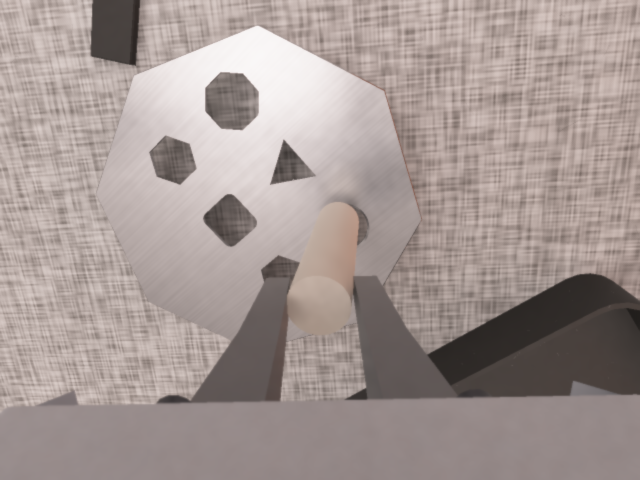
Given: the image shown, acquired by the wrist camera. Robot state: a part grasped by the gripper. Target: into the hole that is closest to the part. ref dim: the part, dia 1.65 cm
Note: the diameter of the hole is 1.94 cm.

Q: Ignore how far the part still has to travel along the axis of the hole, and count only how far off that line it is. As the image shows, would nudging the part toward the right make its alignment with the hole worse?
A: No
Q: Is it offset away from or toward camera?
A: Toward
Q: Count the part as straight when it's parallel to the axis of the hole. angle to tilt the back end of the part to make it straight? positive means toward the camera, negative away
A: +2°
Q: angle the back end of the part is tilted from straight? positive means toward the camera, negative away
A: -2°
